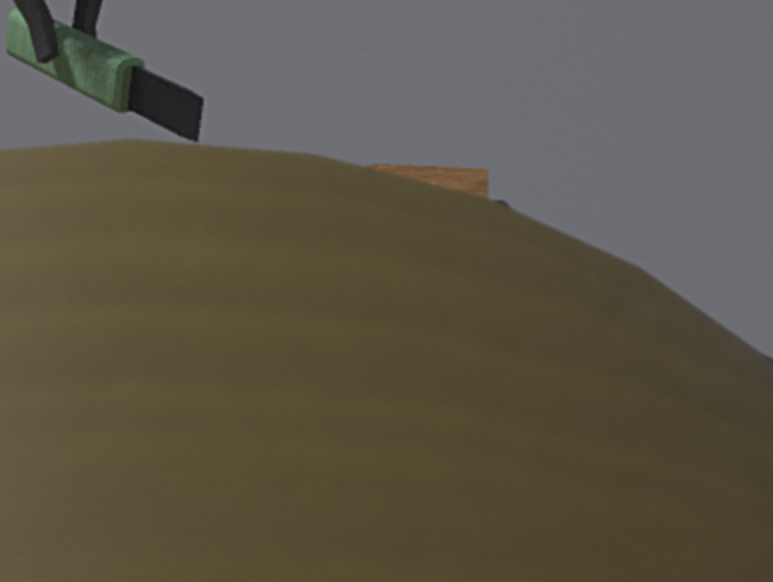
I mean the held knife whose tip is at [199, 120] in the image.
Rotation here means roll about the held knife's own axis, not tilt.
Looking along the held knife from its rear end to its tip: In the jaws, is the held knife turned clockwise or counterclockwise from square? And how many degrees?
12 degrees clockwise
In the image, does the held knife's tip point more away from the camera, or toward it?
Toward
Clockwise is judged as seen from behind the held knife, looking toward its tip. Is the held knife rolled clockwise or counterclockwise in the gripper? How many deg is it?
12 degrees clockwise
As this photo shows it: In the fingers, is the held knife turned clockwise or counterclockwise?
Counterclockwise
